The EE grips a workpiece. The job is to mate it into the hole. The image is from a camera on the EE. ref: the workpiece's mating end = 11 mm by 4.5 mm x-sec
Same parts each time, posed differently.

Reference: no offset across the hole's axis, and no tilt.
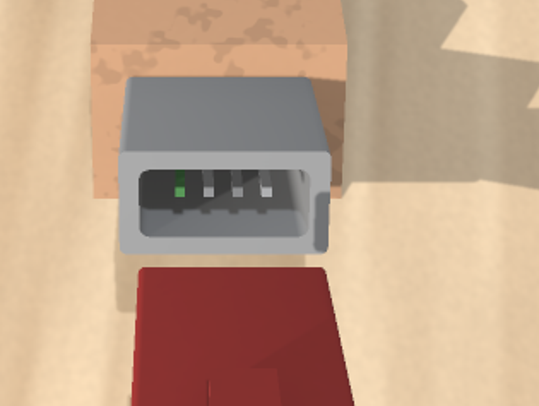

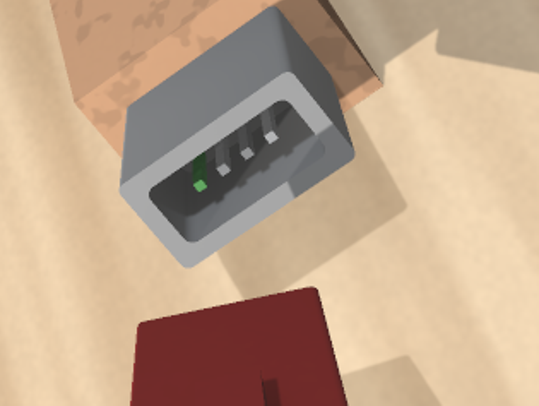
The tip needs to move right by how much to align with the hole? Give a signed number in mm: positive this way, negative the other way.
1
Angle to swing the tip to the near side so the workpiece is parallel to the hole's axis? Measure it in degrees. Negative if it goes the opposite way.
10
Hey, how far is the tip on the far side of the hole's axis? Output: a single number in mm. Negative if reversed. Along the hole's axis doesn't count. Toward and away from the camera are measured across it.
5
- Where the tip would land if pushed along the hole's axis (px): (226, 245)

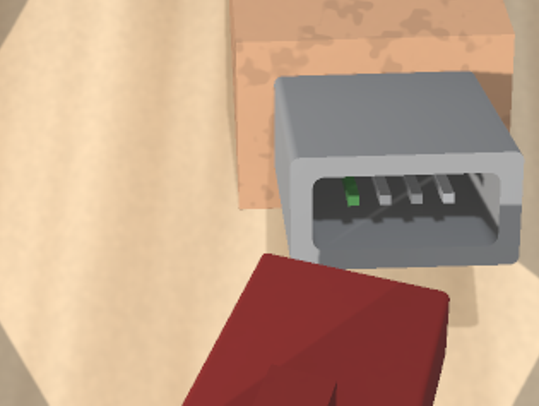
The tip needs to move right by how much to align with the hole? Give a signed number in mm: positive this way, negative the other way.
5
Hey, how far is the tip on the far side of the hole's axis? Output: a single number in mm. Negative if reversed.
1
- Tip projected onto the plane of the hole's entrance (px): (339, 249)

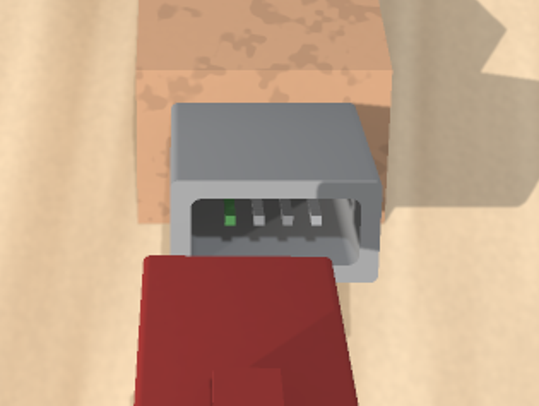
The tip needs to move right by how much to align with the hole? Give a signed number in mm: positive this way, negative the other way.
3
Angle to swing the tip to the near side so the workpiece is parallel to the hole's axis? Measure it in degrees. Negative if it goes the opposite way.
-3
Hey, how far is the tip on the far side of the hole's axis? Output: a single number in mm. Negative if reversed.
-3
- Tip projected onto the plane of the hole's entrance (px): (229, 194)

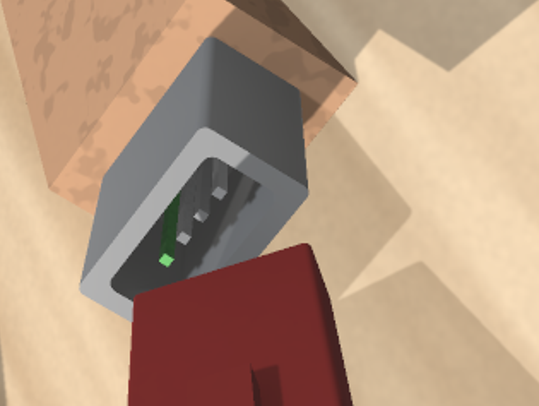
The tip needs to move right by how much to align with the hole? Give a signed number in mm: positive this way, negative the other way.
-3
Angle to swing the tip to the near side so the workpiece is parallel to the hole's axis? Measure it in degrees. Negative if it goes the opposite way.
4
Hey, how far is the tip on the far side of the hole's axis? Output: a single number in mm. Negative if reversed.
2
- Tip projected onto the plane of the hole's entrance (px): (232, 269)
